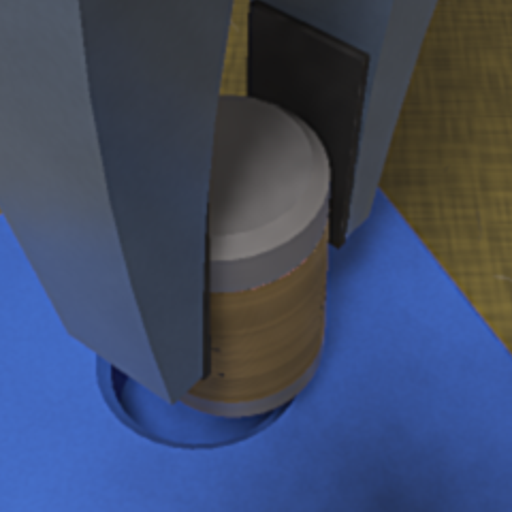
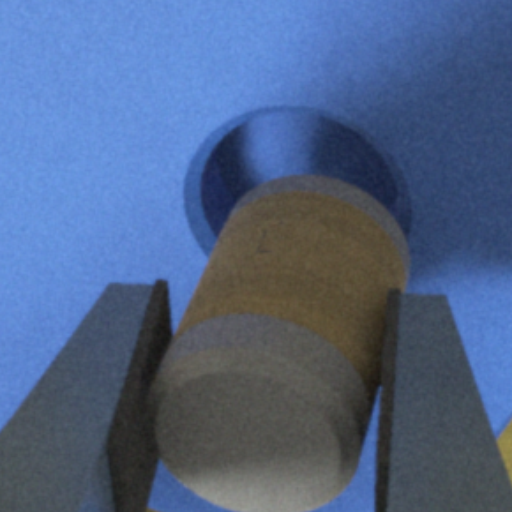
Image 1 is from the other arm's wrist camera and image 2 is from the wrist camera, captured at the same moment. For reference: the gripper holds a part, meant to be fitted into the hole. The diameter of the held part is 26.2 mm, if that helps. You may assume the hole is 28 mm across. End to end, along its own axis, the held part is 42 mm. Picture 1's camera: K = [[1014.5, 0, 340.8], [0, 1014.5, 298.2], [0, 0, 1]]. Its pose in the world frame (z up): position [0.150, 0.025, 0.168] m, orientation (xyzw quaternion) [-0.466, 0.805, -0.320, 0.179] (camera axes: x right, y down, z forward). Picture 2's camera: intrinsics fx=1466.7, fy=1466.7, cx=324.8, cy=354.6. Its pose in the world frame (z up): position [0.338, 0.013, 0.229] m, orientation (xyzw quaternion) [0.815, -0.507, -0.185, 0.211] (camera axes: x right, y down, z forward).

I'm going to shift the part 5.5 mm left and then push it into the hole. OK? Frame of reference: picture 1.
No. Tilt the part's tail end 2° right and 3° to the far side, pivoting on its leading end. Then make that move, and slide it straight in.
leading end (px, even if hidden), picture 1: (237, 346)
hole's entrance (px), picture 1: (201, 357)
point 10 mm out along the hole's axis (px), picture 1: (198, 319)
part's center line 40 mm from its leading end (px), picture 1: (220, 170)
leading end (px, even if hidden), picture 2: (318, 248)
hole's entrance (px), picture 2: (296, 209)
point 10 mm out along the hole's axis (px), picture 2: (285, 248)
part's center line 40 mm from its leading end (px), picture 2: (250, 437)
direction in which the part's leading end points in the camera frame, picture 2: [0.20, -0.61, 0.77]
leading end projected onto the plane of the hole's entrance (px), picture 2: (321, 236)
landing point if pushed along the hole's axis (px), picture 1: (237, 357)
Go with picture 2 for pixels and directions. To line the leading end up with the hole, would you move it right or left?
left
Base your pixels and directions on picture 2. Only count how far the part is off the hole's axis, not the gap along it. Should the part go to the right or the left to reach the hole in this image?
The left
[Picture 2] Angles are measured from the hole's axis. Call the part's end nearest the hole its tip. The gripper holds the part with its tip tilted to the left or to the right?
The tip is tilted to the right.
